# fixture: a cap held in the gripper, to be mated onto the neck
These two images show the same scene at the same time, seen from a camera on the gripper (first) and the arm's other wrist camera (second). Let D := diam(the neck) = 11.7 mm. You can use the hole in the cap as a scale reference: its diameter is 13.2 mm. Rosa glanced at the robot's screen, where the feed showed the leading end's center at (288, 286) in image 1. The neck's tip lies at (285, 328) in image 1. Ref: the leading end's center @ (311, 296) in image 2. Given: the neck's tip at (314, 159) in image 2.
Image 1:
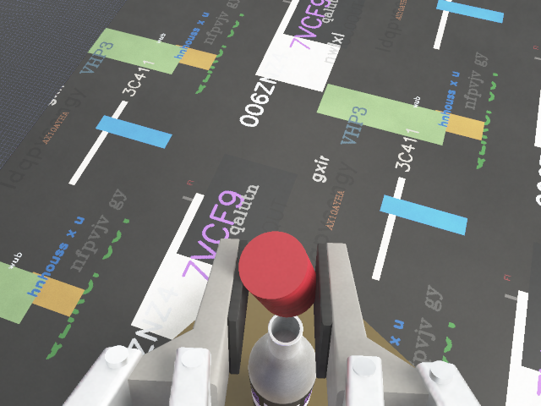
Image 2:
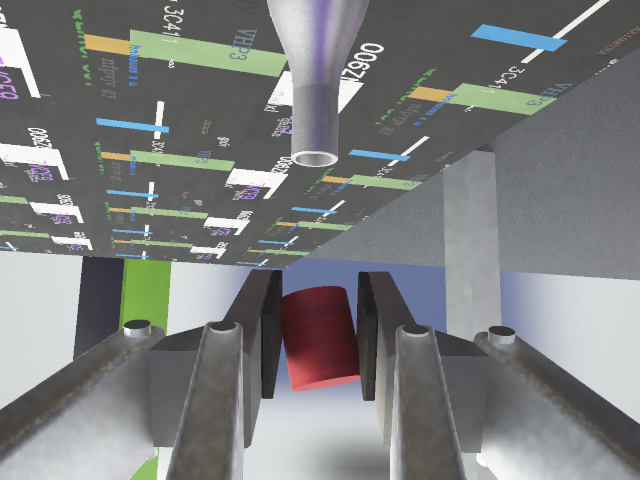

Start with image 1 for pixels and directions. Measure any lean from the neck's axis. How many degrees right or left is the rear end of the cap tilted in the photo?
11.5° left.
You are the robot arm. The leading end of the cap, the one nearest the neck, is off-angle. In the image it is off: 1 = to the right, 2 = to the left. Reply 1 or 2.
1
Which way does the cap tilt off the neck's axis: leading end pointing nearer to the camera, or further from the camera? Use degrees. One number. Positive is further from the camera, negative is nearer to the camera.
7.7
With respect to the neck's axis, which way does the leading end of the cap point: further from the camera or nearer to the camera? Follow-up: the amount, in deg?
7.7 degrees further
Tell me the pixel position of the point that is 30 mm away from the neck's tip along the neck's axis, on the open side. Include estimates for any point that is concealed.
(287, 295)
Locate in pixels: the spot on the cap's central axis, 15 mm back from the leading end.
(277, 271)
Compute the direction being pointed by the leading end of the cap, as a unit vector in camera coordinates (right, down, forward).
[0.21, 0.40, 0.89]
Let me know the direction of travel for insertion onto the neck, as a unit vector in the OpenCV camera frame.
[0.00, 0.52, 0.86]
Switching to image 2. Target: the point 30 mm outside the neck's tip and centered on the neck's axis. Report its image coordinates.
(312, 278)
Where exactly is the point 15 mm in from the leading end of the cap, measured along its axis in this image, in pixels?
(323, 358)
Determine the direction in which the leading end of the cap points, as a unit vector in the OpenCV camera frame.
[-0.19, -0.93, 0.32]
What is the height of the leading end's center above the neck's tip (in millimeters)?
34.2
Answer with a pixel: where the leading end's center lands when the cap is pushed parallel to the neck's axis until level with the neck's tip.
(314, 160)
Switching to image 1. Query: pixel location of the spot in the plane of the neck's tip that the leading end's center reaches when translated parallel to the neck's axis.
(285, 325)
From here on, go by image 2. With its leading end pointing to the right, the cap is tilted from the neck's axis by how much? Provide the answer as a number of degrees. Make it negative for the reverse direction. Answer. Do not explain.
-11.7
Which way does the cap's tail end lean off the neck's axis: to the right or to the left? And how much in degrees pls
11.7 degrees right
